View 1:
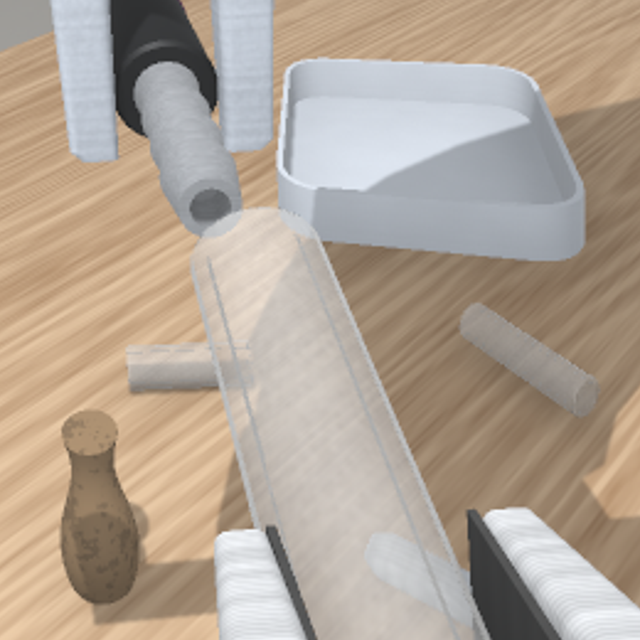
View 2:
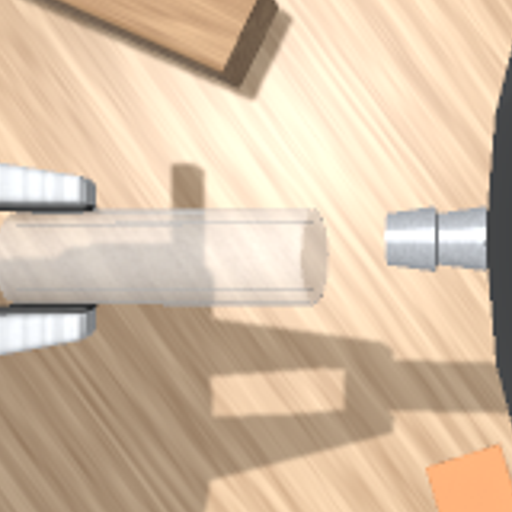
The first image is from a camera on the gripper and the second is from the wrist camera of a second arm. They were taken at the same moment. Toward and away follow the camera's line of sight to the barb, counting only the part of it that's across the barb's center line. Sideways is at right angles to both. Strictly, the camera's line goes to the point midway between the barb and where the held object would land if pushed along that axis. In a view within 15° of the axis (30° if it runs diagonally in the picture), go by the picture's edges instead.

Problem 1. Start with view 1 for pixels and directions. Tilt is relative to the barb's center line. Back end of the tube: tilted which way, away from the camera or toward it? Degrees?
Away from the camera, 10.5°
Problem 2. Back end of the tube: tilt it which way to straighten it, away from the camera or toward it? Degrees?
Toward the camera, 10.5°
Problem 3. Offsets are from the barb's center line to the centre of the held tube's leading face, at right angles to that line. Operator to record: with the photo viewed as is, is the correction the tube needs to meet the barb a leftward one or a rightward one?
Leftward
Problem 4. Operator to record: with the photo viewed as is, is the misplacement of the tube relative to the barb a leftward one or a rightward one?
Rightward
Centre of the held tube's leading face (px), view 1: (255, 257)
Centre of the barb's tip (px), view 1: (210, 207)
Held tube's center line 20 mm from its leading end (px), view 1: (324, 463)
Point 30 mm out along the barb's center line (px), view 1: (298, 438)
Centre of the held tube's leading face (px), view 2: (315, 256)
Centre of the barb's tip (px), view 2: (386, 239)
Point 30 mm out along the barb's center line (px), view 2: (153, 240)
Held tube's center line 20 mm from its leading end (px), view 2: (168, 257)
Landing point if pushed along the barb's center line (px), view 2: (386, 256)
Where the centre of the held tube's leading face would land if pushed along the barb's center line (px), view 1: (232, 202)
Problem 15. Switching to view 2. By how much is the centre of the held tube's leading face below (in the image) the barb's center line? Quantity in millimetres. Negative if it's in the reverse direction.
+2.3
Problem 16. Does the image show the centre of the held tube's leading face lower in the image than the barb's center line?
Yes
